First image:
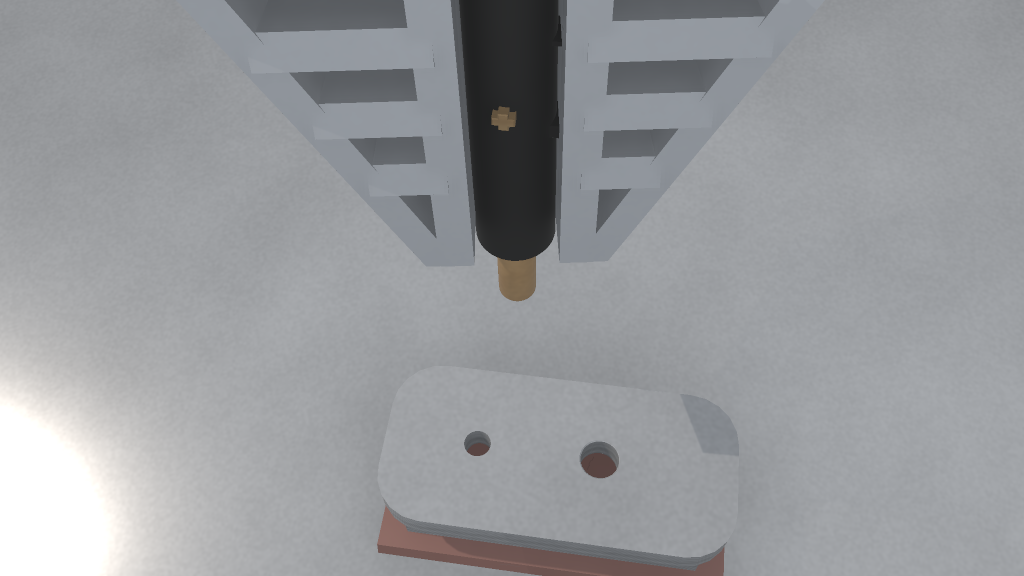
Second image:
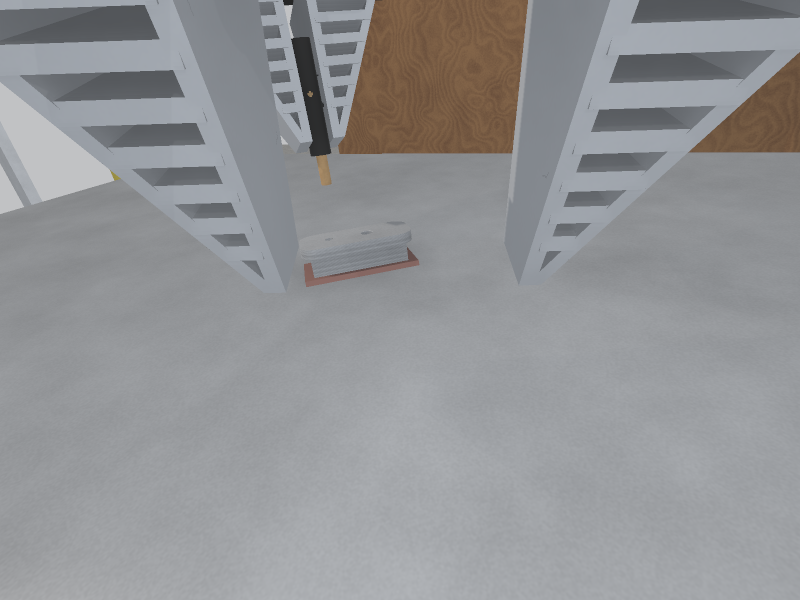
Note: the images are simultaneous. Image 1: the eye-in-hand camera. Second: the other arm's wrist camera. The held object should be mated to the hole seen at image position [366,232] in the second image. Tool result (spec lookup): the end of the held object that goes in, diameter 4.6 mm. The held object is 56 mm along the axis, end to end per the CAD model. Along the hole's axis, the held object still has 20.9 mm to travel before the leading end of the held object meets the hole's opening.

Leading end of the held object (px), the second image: (326,184)
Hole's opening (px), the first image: (599,459)
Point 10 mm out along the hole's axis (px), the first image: (604,430)
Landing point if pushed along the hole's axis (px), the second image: (335,230)
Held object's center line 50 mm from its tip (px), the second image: (302,55)
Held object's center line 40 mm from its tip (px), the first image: (510,48)

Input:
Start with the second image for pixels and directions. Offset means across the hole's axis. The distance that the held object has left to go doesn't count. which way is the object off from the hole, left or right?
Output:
left

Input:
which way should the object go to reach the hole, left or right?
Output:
right

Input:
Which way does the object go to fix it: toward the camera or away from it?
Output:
Toward the camera, 12.1 mm.

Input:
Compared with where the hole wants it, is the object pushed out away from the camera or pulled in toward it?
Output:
Pushed out
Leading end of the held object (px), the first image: (517,286)
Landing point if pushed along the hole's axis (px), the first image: (519,361)

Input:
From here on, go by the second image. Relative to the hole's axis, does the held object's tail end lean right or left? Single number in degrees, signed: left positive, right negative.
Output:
0.0

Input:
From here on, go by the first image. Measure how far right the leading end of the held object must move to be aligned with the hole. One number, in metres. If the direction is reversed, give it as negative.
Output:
0.0119
